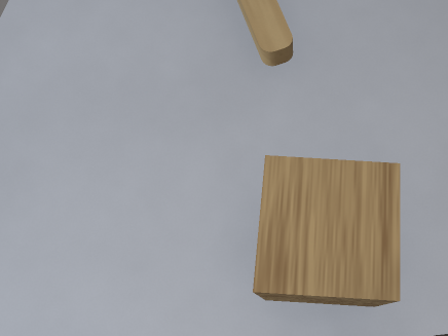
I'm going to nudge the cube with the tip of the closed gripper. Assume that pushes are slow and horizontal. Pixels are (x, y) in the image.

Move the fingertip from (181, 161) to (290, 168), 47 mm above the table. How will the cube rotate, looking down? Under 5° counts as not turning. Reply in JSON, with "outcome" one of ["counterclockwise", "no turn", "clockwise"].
{"outcome": "clockwise"}
